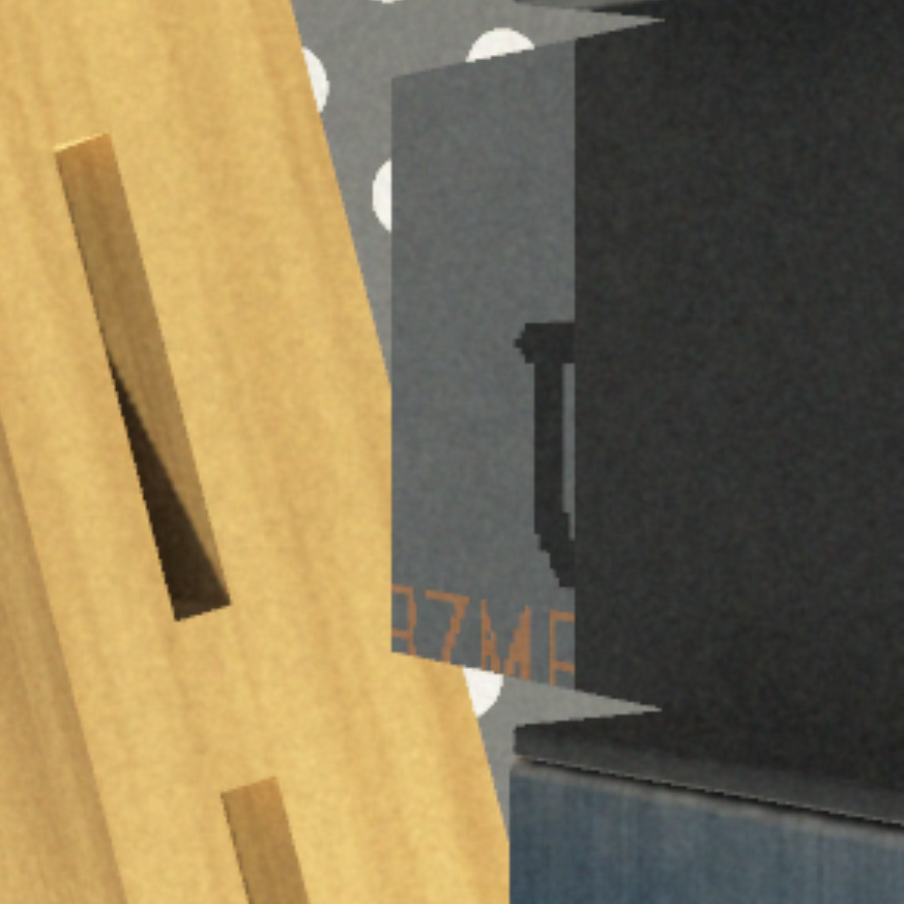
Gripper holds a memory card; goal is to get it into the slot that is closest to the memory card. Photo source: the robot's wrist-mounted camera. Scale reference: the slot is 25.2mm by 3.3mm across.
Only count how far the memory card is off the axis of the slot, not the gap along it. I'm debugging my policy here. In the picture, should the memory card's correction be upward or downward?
Upward
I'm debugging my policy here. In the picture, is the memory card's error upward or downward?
Downward
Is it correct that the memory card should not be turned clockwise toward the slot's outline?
Yes
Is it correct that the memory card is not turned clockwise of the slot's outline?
No
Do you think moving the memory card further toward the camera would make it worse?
No
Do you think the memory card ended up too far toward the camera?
No
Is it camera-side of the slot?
No.
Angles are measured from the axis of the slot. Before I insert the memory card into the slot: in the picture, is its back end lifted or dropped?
Dropped
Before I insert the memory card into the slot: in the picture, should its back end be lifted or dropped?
Lifted
